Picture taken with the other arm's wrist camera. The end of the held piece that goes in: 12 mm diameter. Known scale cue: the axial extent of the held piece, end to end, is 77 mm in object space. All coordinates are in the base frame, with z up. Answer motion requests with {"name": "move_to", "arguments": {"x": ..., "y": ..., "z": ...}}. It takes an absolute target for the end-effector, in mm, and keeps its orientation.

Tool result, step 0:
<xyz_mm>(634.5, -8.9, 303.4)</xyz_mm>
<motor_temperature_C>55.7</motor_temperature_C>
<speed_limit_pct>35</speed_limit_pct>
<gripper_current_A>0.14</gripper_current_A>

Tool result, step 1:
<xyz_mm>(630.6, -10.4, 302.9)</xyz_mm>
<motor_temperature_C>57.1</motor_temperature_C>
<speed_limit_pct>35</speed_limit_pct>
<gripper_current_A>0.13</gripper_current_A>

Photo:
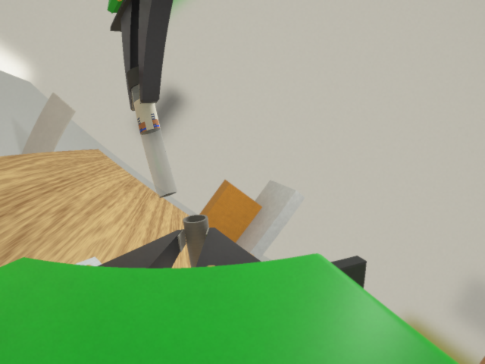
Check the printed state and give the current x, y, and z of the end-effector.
(630.6, -10.4, 302.9)
